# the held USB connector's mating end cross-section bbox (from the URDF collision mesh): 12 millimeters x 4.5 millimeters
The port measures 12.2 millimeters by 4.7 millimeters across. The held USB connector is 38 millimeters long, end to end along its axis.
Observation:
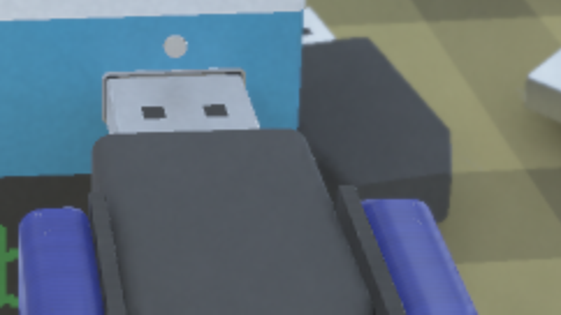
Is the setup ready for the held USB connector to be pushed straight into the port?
Yes. It's lined up and straight, so push it straight in.
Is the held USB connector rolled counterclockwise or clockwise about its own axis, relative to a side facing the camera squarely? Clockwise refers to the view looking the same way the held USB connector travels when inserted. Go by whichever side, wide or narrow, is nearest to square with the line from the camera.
Clockwise
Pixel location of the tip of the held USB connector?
(173, 97)
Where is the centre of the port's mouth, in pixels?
(173, 96)
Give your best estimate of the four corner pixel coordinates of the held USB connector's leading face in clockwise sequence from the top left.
(106, 77), (241, 73), (239, 116), (105, 120)
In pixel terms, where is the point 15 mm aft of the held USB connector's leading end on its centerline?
(203, 201)
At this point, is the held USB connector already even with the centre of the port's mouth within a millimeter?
Yes
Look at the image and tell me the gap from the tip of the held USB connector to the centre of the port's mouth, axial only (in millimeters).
0.2
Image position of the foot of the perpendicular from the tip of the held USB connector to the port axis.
(173, 97)
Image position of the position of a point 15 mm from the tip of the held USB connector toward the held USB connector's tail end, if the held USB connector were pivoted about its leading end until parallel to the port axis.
(203, 201)
